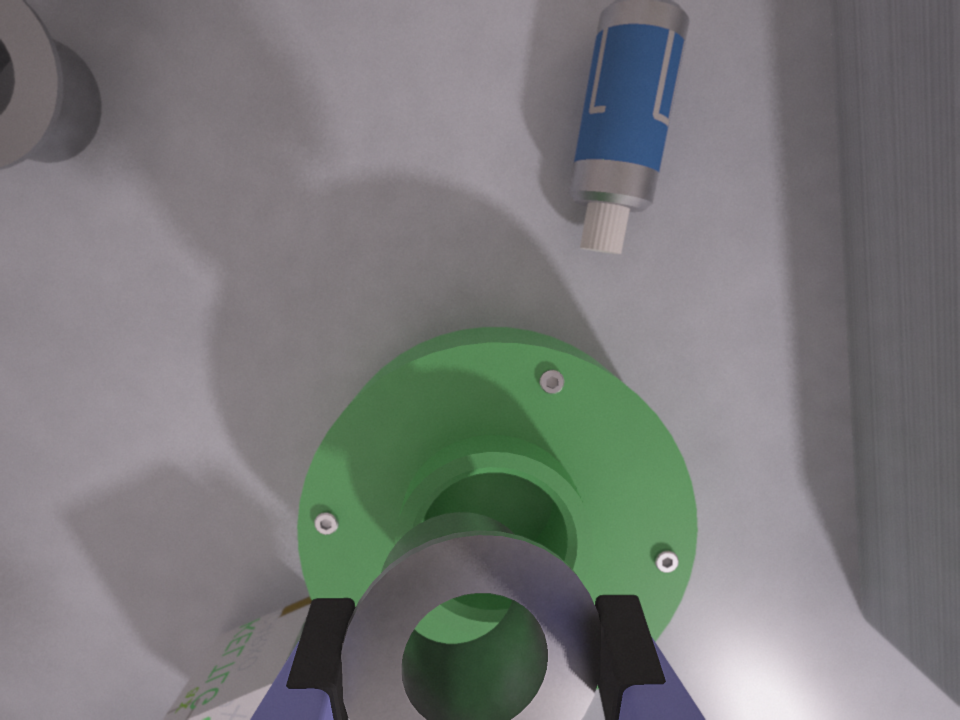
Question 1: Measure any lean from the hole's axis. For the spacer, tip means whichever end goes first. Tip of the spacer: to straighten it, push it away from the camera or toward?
Toward

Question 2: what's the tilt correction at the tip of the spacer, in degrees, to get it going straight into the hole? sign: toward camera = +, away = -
+3.8°

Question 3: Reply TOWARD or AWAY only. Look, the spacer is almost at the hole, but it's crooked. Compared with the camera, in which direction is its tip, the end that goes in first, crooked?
AWAY

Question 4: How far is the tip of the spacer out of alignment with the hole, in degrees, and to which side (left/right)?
8.4 degrees, left

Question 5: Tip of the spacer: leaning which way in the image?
Left

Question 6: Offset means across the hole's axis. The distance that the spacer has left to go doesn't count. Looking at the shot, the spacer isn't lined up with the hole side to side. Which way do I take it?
Right

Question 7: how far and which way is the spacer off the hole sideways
8.3 mm left

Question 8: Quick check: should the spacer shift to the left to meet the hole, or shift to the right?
It should shift to the right.

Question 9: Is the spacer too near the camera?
No

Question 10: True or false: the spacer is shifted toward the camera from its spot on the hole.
False
